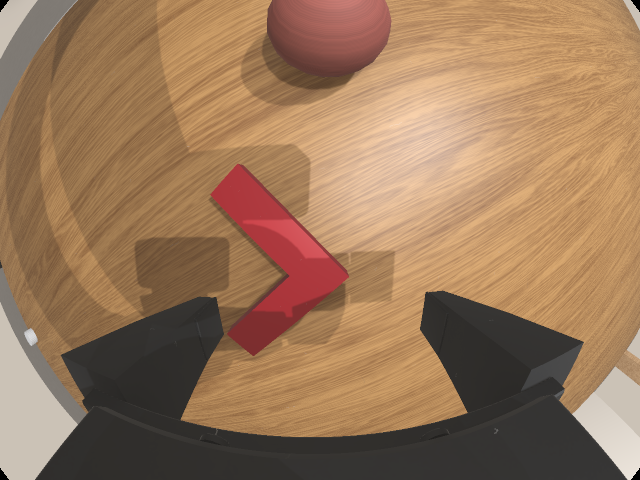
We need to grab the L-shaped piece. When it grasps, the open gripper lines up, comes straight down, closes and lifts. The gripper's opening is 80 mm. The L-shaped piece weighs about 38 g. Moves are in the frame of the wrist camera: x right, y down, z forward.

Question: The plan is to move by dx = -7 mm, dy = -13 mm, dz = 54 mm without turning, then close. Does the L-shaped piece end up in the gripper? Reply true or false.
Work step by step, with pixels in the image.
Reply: Open fingertips: [242, 267] and [375, 264]
Their height above the table: 6 mm
Way in: clear.
The fingers overlap it by 5 mm from their tips.
Width at the pads: 44 mm
Once gripped, the pads press on it about 20° from head-on.
Weight: about 38 g
Center of mass: [275, 270], 20 mm horizontally from the middle of where it's gripped
The pads can hold that.
Answer: true

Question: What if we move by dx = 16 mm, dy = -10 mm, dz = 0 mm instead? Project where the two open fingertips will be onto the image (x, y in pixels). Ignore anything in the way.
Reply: [258, 293] and [458, 283]

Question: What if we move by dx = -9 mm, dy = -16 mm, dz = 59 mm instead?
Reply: [242, 262] and [371, 259]

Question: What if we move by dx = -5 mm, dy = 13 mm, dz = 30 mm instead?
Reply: [235, 322] and [389, 320]

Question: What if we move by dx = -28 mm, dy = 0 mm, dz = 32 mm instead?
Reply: [196, 295] and [344, 296]

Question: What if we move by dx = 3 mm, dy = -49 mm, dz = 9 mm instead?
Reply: [232, 194] and [421, 191]

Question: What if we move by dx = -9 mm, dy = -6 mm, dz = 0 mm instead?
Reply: [198, 300] and [401, 298]

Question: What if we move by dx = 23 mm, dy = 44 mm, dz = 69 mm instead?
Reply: [295, 347] and [408, 340]

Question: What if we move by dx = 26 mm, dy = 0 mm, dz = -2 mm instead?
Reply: [283, 321] and [476, 306]
